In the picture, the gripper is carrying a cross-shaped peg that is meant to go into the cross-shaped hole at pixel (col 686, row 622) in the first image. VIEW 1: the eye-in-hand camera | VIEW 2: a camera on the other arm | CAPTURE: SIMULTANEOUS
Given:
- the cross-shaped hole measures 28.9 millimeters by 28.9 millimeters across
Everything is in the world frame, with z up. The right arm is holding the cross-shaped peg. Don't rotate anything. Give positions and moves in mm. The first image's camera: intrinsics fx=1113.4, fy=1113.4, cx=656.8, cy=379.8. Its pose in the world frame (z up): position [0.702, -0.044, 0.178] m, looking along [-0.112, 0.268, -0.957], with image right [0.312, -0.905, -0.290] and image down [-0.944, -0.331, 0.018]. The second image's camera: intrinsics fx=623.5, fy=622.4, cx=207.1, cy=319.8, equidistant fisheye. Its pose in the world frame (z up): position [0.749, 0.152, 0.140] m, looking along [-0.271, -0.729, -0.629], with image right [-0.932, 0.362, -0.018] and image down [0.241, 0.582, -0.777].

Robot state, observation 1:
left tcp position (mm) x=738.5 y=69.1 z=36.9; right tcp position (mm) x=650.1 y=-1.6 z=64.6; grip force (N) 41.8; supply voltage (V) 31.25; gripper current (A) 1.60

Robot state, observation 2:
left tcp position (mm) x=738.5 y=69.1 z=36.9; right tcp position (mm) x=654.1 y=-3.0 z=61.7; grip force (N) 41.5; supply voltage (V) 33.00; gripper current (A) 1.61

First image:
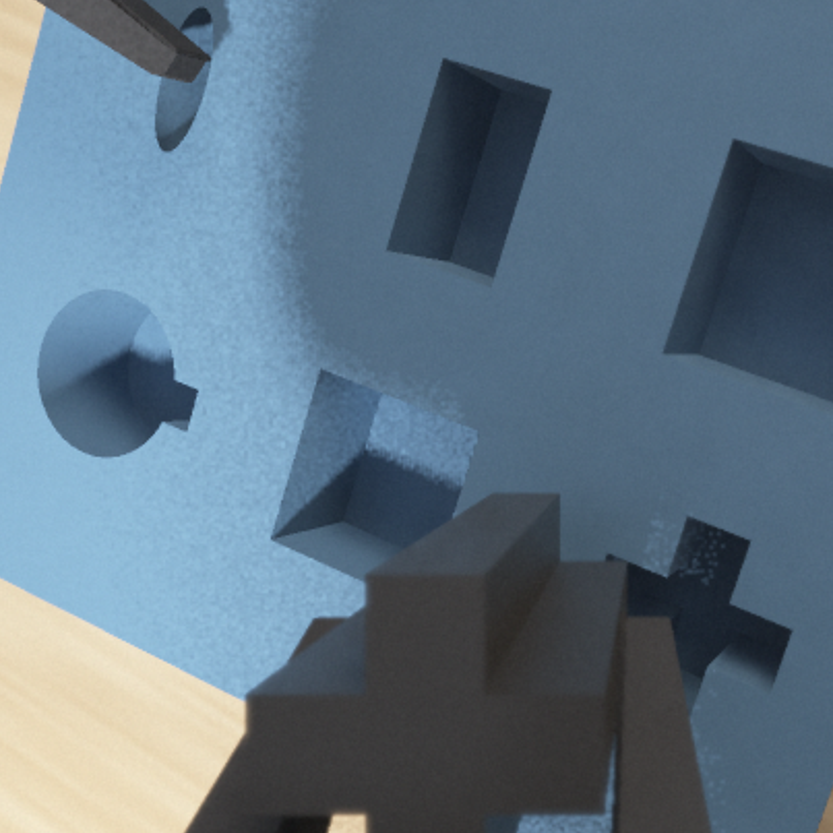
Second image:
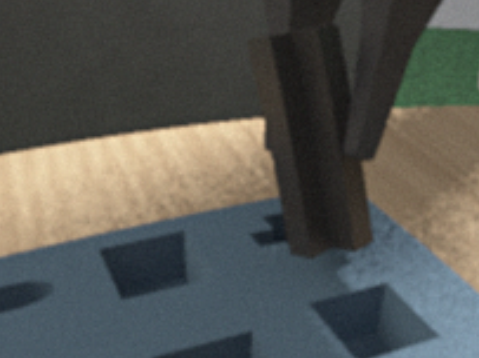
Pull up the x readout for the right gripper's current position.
654.1 mm
